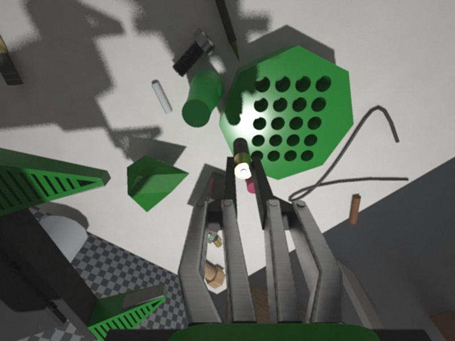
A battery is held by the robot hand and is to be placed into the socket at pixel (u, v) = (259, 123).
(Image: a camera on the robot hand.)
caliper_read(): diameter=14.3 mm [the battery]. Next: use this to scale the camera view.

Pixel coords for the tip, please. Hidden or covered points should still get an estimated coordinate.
(240, 144)

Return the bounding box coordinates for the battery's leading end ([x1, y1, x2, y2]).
[232, 137, 247, 150]

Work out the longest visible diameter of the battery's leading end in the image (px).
15

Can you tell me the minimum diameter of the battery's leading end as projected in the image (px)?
13

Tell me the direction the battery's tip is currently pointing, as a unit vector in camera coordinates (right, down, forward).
[0.00, -0.53, 0.85]

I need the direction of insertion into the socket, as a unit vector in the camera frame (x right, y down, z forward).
[0.00, -0.53, 0.85]

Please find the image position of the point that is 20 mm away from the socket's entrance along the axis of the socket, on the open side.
(262, 130)

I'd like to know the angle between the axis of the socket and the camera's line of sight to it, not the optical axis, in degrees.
21

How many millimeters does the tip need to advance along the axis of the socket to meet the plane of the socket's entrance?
Hard to tell at this size: probably 21 to 46 mm. A closer look would settle it.

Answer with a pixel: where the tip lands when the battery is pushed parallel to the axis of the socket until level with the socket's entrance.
(238, 130)
